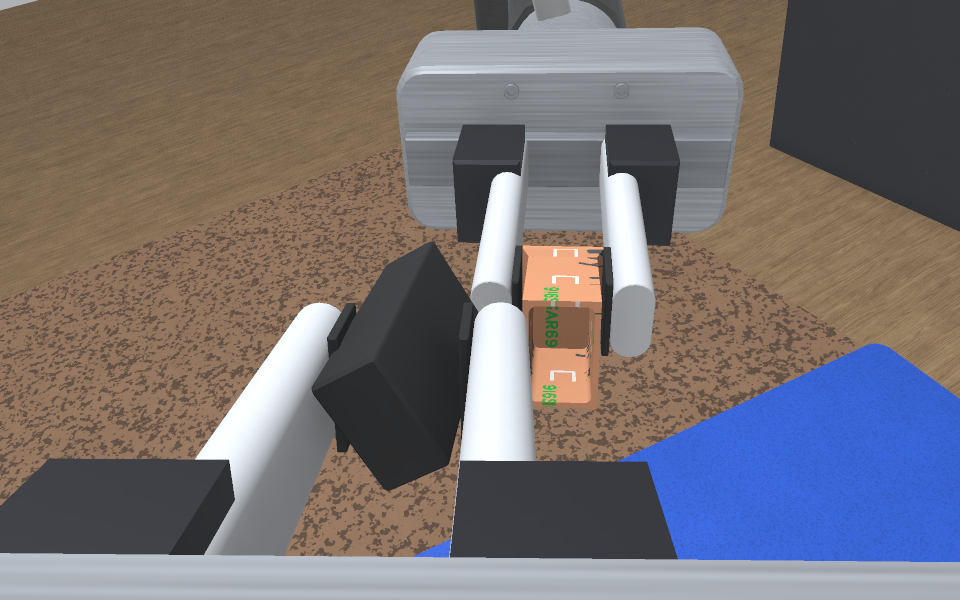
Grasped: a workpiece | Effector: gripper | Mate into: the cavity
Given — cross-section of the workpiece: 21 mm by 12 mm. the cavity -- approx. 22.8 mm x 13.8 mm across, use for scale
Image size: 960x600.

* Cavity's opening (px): [560, 355]
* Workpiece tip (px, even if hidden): [435, 293]
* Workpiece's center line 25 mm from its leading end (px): [412, 349]
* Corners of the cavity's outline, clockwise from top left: [528, 306], [595, 307], [591, 403], [527, 401]
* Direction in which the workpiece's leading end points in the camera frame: [0.11, -0.40, 0.91]
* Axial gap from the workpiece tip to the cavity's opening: 2.0 mm
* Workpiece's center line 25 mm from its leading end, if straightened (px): [413, 346]
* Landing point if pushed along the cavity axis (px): [437, 290]
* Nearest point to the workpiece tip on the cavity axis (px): [560, 360]
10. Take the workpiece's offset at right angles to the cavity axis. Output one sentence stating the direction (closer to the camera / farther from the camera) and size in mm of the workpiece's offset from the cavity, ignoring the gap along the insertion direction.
The workpiece is 9.4 mm closer to the camera.
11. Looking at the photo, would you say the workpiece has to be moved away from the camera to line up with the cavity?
Yes
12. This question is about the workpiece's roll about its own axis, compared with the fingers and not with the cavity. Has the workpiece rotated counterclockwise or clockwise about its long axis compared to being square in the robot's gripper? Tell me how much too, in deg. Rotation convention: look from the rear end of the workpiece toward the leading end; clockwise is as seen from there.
29.9° counterclockwise
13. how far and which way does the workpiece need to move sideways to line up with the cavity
28.4 mm right
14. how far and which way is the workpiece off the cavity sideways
28.4 mm left
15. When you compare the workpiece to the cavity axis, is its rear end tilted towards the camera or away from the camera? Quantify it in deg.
1.5° away
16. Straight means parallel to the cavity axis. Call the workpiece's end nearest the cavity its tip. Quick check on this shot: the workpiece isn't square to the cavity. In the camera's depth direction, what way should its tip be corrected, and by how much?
Away from the camera, 1.5°
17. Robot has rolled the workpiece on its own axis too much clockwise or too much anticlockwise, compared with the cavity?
anticlockwise
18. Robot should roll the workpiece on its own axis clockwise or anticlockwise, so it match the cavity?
clockwise
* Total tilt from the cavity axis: 1.5°
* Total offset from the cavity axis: 29.9 mm
